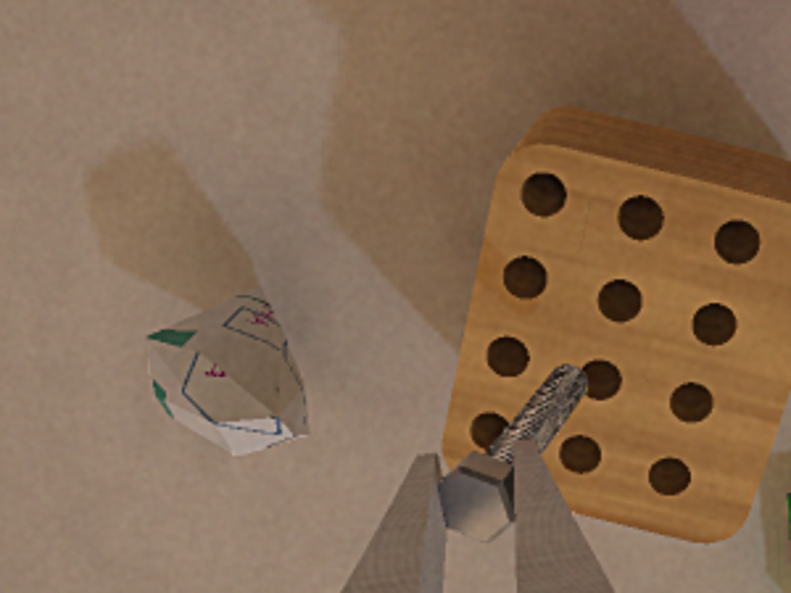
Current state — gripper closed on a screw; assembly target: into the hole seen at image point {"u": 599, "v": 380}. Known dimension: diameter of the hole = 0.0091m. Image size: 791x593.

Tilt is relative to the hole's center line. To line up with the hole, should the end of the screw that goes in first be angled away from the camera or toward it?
away
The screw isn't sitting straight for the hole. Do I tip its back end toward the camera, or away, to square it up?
Toward
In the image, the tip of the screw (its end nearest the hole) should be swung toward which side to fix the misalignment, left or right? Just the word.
left
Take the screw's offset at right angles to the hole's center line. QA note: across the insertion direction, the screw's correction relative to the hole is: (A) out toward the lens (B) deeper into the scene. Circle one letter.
B
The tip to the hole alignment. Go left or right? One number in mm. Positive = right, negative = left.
5.8
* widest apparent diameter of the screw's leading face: 39 px
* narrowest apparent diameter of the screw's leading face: 34 px
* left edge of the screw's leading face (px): (551, 375)
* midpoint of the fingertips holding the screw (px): (480, 473)
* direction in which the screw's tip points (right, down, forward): [0.38, -0.34, 0.86]
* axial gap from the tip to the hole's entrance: 12.9 mm
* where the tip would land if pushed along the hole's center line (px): (576, 357)
